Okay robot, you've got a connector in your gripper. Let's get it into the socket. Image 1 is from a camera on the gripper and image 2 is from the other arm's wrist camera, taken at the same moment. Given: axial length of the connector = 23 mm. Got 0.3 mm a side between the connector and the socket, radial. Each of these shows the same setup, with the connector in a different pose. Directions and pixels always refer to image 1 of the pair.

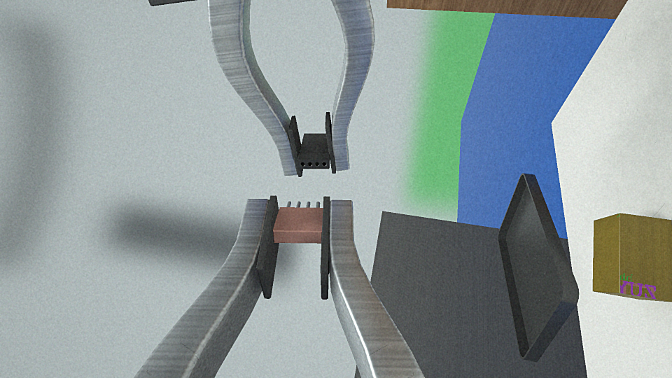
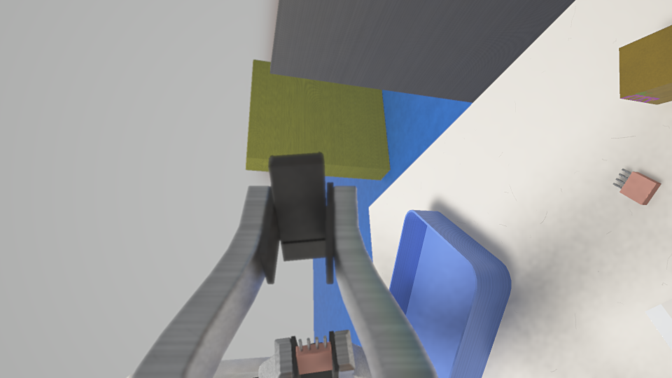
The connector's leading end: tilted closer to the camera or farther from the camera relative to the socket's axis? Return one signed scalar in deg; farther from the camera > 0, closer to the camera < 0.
3
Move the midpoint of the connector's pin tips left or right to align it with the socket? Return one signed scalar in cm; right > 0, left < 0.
0.15
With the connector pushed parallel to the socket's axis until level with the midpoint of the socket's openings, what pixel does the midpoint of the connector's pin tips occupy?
(311, 154)
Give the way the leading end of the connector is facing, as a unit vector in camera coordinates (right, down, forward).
[0.00, -0.42, 0.91]

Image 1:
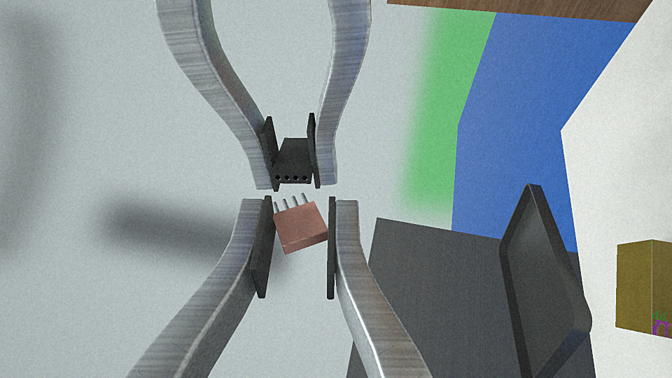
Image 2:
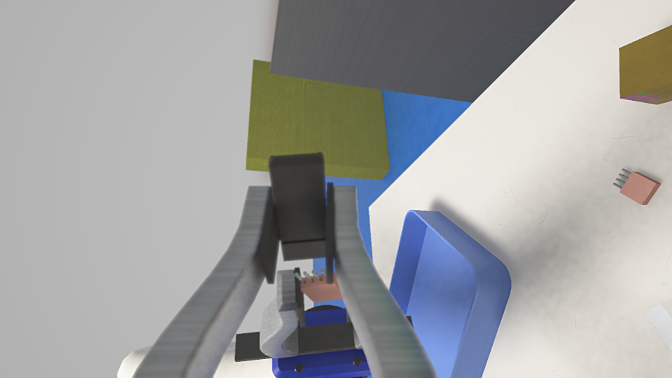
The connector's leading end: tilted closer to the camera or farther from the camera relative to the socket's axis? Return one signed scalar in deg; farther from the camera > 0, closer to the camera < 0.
-4
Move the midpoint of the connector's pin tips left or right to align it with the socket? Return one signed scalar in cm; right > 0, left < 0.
-0.09
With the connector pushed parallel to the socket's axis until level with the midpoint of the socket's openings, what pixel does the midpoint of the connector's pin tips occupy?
(292, 182)
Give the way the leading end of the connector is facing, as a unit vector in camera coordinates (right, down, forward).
[-0.35, -0.58, 0.74]
